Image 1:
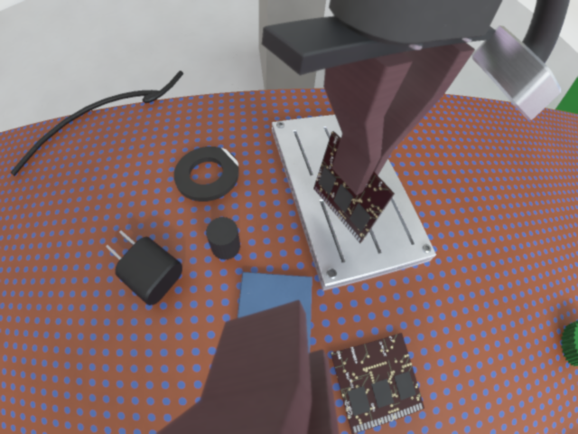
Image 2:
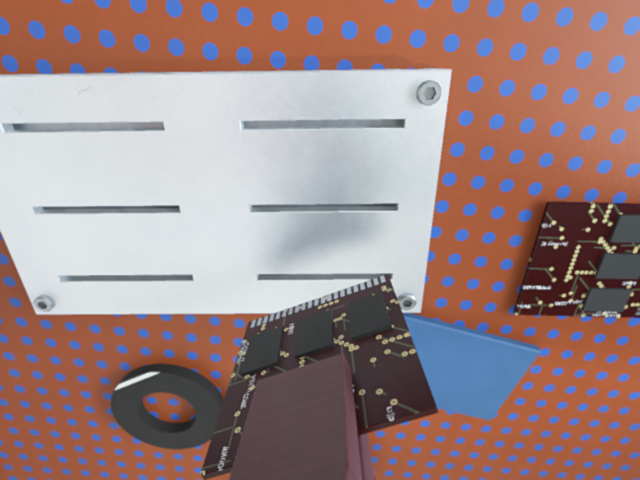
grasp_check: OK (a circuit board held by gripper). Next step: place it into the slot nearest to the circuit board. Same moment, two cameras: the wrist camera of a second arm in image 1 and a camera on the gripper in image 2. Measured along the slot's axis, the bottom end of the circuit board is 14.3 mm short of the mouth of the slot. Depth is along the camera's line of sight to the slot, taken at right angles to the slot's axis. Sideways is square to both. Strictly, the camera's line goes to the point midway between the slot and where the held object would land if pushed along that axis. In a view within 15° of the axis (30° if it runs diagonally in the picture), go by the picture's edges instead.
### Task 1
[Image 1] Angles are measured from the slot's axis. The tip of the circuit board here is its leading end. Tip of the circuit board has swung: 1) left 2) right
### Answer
1
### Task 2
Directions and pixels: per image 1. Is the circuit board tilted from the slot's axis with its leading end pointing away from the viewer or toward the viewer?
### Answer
toward
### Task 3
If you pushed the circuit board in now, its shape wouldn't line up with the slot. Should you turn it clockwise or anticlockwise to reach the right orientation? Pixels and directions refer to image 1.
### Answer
Turn it clockwise.
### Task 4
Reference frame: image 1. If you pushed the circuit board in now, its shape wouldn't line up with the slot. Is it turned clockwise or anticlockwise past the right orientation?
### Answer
It's turned anticlockwise past it.
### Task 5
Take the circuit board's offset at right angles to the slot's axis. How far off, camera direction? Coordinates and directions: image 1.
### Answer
2.2 mm too far from the camera.
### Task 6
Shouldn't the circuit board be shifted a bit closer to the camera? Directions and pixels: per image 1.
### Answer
Yes
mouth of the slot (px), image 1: (332, 229)
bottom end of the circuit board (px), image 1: (336, 214)
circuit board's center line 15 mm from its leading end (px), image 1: (343, 200)
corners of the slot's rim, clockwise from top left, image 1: (319, 200), (322, 200), (345, 261), (341, 262)
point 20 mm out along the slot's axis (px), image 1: (338, 212)
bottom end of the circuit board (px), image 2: (317, 300)
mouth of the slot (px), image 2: (324, 277)
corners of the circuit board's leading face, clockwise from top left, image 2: (249, 321), (387, 273), (388, 278), (251, 325)
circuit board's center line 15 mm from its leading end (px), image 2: (316, 331)
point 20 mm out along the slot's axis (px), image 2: (324, 315)
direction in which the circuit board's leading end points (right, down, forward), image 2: [0.00, -0.37, 0.93]
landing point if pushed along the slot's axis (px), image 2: (318, 274)
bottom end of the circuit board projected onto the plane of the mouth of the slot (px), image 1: (332, 226)
